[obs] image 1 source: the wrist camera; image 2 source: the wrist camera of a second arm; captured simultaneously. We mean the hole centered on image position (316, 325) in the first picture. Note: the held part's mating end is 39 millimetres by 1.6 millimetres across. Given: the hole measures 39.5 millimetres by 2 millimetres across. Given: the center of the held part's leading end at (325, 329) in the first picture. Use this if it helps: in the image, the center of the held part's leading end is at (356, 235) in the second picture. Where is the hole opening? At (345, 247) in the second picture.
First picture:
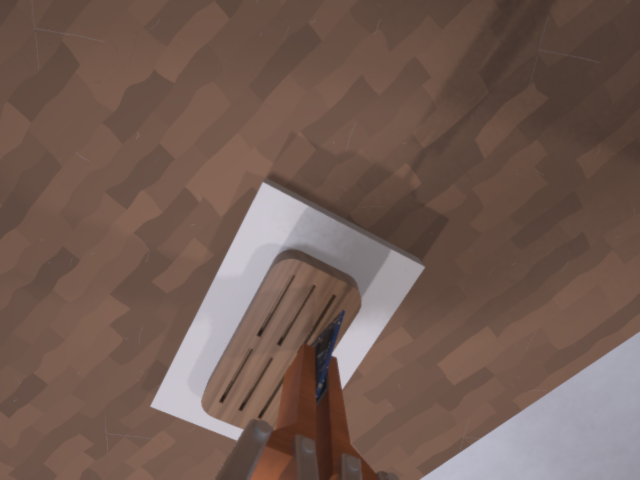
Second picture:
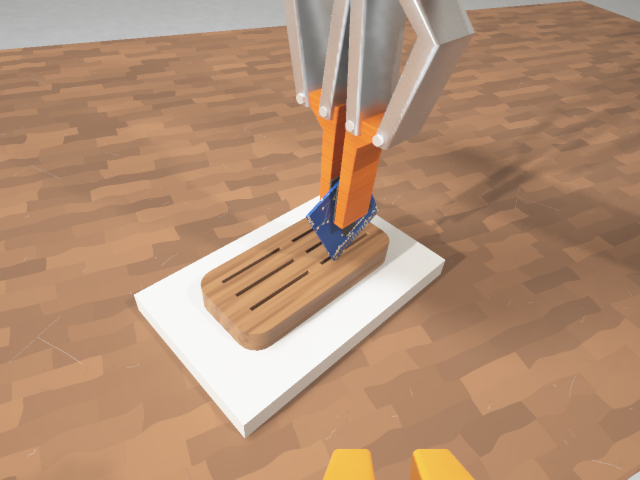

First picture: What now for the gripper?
Tilt the held part's rear end 18 degrees right and 20 degrees closer to the camera, pivoting on its leading end. Move the held part 4.9 mm left and 2.4 mm farther from the camera. Then push it straight in.
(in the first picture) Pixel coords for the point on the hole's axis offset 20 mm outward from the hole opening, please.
(316, 347)
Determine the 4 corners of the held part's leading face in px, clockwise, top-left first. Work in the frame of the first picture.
(342, 309), (345, 311), (311, 347), (308, 346)
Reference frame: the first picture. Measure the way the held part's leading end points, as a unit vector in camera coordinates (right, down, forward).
[0.28, -0.60, 0.75]
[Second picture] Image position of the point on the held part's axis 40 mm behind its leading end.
(335, 193)
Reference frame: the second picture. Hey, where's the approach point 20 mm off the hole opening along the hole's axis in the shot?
(349, 221)
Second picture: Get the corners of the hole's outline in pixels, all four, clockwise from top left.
(319, 262), (366, 231), (369, 233), (322, 264)
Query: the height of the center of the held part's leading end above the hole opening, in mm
8.6 mm
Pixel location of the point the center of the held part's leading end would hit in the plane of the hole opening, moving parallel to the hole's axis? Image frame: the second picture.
(354, 246)
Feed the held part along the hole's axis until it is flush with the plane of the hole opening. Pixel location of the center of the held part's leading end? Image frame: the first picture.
(325, 320)
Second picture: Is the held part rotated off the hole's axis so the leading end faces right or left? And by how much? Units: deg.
right, 20 degrees
